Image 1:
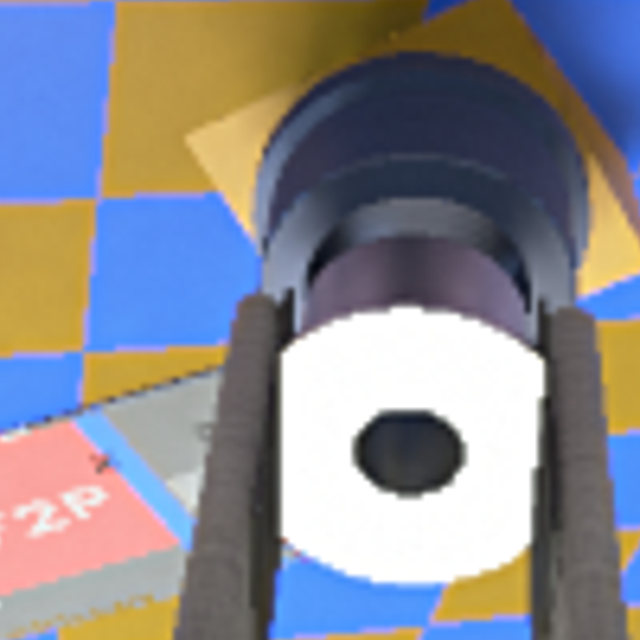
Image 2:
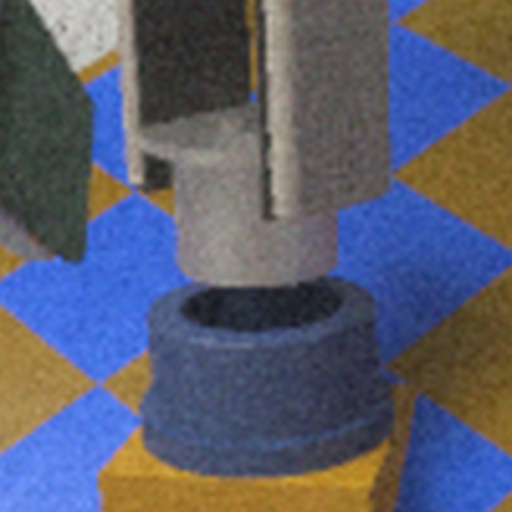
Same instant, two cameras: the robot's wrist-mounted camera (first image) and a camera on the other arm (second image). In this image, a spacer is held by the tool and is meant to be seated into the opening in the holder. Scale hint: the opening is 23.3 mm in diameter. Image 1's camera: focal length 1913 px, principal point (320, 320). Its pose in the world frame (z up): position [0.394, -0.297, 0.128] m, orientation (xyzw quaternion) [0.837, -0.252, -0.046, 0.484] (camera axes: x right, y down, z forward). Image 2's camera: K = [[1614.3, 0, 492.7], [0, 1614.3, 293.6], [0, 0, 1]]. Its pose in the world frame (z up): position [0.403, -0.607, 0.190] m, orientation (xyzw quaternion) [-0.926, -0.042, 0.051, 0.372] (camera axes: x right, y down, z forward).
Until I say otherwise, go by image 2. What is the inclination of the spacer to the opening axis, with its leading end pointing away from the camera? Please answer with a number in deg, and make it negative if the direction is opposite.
0
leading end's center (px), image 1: (414, 332)
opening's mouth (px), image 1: (416, 296)
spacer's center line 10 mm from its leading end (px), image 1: (411, 390)
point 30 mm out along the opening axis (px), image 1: (408, 480)
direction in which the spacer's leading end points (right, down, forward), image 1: [0.06, -0.55, 0.83]
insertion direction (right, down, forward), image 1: [0.07, -0.55, 0.83]
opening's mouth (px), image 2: (262, 304)
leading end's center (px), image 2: (258, 262)
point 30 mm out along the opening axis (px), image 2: (251, 97)
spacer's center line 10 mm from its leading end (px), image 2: (255, 194)
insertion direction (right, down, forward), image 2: [0.00, 0.95, 0.32]
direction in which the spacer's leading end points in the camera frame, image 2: [0.00, 0.95, 0.32]
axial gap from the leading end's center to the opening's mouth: 6 mm
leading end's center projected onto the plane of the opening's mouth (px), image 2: (261, 304)
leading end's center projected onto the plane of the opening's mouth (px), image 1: (415, 297)
